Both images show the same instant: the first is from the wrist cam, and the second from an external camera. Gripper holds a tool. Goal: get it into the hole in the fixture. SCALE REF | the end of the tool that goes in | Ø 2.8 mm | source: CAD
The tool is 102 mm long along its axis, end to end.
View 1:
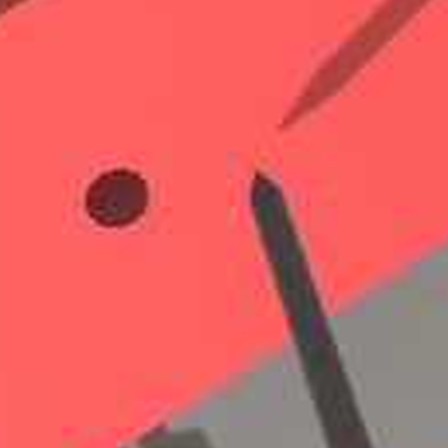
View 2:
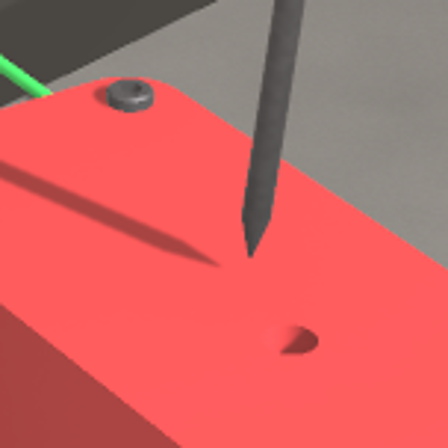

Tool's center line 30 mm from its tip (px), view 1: [335, 404]
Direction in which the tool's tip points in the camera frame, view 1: [-0.31, -0.38, 0.87]
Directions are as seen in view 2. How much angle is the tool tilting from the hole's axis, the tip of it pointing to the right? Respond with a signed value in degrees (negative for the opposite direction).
-5
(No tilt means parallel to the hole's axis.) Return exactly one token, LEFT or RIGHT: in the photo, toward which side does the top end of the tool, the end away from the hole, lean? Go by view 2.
RIGHT
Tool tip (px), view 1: [257, 172]
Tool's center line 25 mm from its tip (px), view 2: [287, 14]
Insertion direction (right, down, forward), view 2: [0.01, 0.91, 0.42]
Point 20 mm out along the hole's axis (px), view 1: [155, 324]
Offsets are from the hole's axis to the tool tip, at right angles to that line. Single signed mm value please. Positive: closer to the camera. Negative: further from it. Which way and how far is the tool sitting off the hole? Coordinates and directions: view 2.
-10
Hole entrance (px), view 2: [289, 339]
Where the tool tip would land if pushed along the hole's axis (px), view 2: [249, 278]
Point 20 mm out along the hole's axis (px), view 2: [299, 141]
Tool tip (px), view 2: [250, 256]
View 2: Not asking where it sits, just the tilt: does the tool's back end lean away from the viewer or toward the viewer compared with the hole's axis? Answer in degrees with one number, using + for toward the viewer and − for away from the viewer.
0
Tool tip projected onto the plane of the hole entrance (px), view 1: [251, 159]
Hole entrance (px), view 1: [117, 198]
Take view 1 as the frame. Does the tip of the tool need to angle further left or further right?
Further left
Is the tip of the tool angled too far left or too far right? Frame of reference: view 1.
Too far right
